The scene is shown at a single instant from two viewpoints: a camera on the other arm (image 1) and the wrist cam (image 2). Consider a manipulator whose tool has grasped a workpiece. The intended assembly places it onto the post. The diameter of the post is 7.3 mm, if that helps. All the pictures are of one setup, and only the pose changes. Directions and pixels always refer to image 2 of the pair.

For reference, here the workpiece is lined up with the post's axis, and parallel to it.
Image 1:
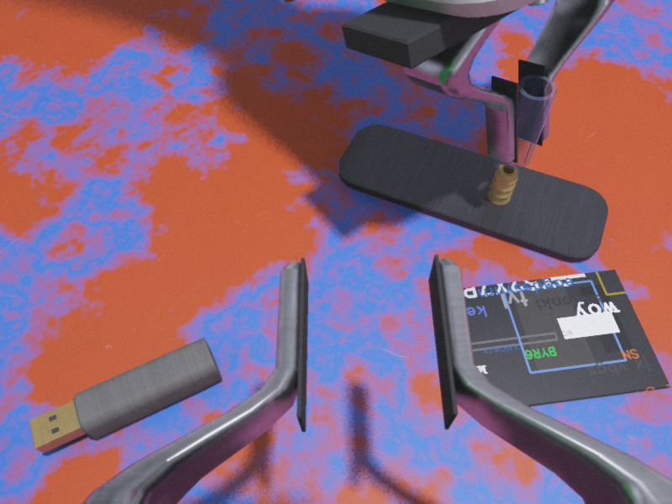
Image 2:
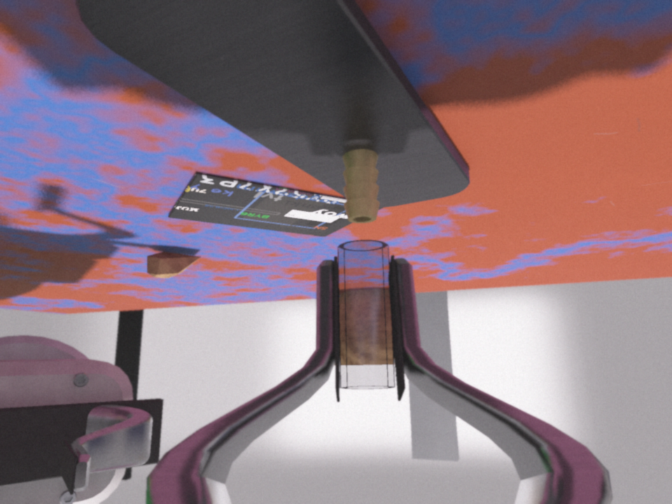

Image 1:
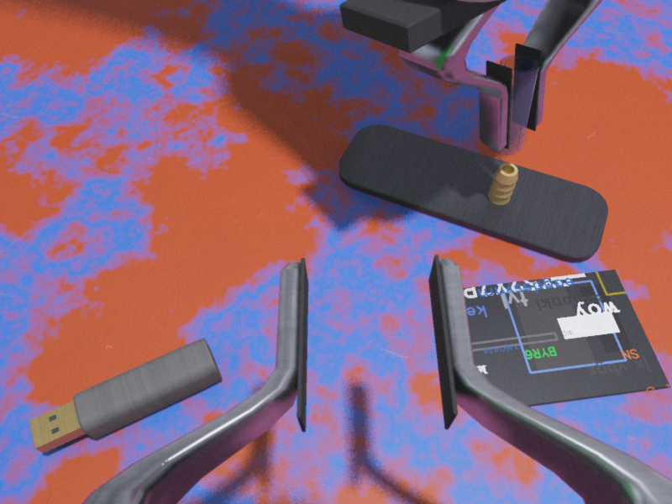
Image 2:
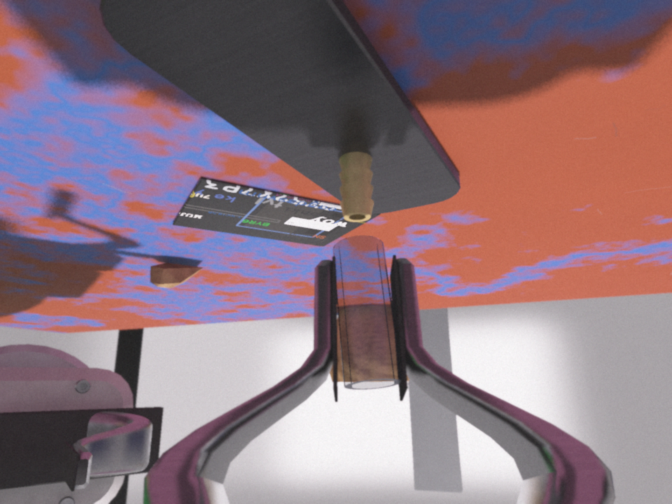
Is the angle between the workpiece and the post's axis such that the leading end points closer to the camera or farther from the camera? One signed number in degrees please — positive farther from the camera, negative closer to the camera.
9
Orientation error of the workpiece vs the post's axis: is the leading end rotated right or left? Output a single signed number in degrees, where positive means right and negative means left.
-4
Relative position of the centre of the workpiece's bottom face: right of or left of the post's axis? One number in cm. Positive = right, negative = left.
0.00
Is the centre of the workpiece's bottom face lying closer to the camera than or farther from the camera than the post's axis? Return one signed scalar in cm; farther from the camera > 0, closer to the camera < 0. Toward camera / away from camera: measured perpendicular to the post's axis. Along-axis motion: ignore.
-0.38
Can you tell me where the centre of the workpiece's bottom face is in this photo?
(358, 246)
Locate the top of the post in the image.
(357, 217)
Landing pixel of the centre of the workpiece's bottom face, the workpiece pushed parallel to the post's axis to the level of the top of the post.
(357, 210)
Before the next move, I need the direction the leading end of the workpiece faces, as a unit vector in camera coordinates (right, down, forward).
[-0.08, -0.90, 0.43]
